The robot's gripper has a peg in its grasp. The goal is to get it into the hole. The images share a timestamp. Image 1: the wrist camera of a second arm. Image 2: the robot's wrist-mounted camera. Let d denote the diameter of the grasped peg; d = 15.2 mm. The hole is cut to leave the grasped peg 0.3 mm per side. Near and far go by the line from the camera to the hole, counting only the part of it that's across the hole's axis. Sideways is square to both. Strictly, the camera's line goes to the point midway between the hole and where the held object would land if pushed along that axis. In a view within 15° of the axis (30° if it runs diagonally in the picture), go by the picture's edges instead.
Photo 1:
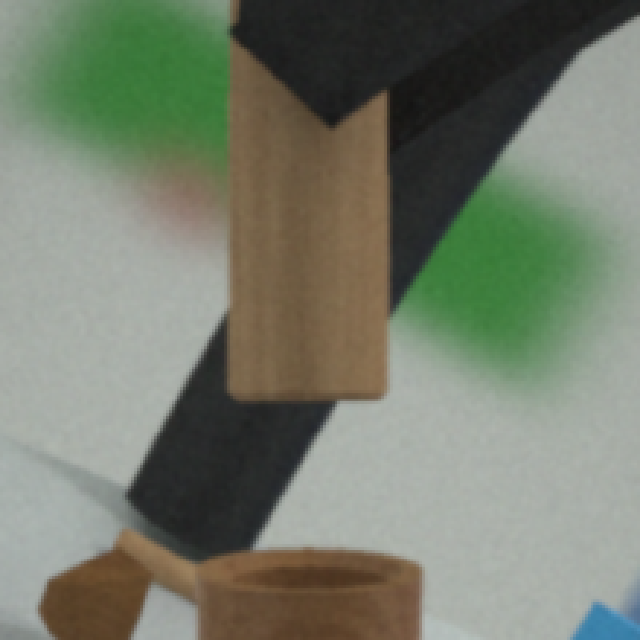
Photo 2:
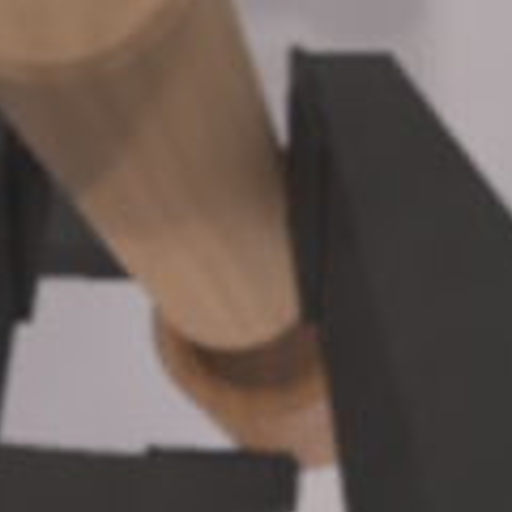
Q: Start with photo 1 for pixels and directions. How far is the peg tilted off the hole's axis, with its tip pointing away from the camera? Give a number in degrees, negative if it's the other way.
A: 0
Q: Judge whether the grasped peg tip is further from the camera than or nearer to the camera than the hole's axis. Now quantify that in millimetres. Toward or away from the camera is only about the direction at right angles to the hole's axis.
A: 0.0 mm
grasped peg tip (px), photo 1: (308,400)
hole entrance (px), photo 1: (309,568)
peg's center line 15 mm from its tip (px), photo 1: (308,245)
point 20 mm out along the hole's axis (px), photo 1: (309,363)
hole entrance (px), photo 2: (259,313)
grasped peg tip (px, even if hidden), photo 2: (234,269)
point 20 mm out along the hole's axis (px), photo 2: (228,259)
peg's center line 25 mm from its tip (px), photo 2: (184,177)
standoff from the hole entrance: 16.5 mm
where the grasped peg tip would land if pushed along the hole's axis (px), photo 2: (259,312)
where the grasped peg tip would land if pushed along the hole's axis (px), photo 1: (308,568)
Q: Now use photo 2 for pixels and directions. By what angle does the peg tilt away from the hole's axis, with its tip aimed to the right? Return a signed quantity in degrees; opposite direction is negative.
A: 0
